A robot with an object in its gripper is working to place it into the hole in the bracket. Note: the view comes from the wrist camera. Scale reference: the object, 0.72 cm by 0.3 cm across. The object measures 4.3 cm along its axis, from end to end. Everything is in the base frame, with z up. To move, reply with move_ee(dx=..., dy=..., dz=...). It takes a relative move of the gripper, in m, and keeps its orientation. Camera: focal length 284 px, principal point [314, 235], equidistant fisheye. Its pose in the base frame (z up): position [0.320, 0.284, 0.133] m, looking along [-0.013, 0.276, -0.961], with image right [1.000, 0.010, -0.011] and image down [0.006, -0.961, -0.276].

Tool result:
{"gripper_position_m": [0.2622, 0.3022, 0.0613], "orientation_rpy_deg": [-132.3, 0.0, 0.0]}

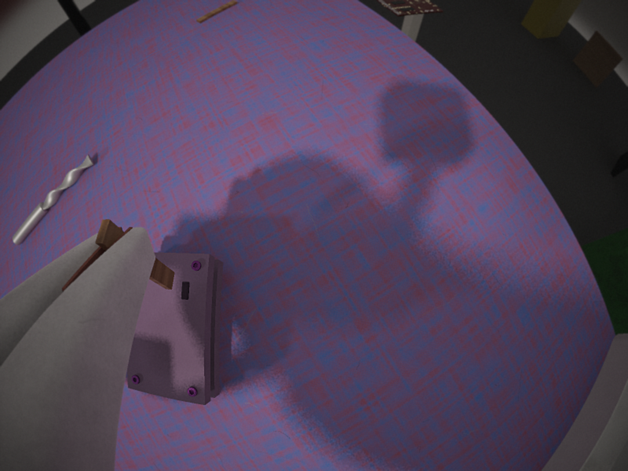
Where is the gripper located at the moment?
[0.2622, 0.3022, 0.0613]
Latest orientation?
[-132.3, 0.0, 0.0]
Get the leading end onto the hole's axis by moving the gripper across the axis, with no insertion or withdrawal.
move_ee(dx=0.0006, dy=-0.0025, dz=0.0000)
